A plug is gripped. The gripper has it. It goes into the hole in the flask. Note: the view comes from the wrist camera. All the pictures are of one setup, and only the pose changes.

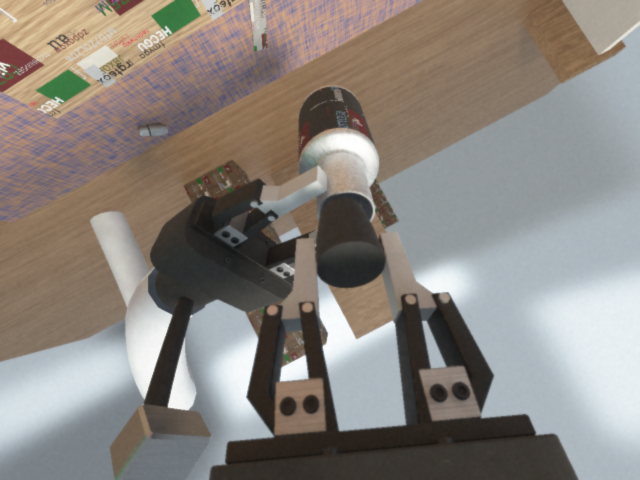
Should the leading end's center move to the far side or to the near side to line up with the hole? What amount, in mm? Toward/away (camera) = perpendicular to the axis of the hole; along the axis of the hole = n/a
2.1 mm to the far side
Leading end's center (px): [341, 216]

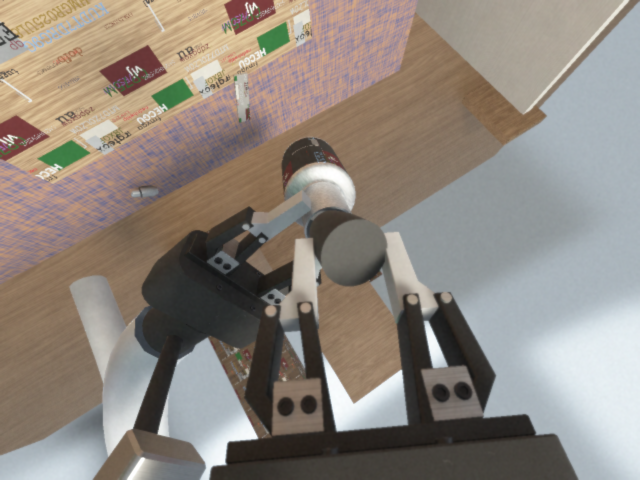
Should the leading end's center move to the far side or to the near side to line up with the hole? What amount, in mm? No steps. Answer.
8.5 mm to the far side
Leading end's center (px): [330, 231]

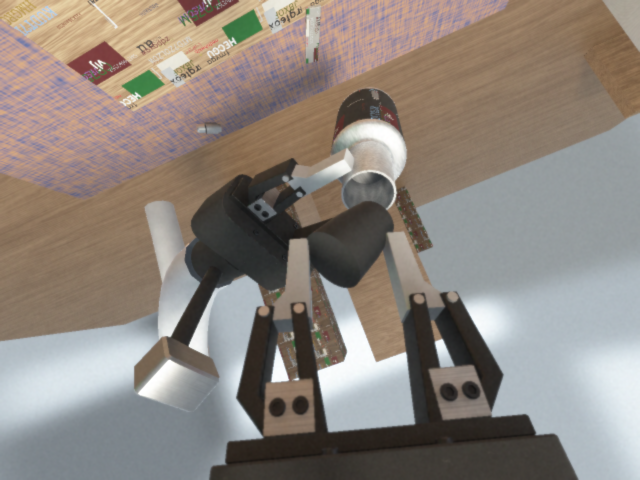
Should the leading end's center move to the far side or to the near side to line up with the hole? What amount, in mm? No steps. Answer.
1.2 mm to the near side
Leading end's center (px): [373, 221]

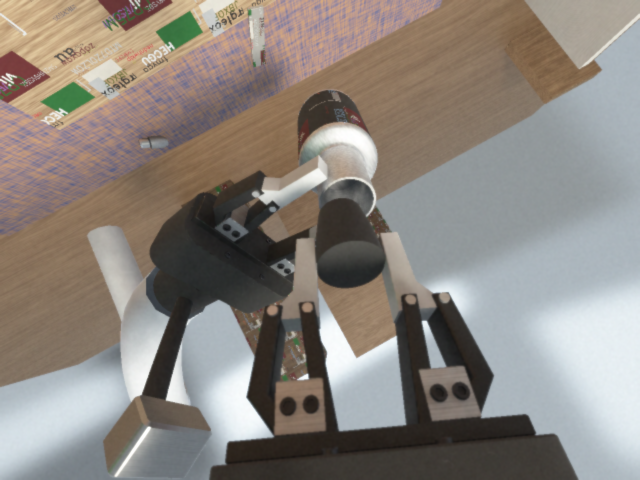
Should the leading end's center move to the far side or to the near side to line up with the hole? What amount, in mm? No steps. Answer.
2.0 mm to the near side
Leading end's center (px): [340, 216]
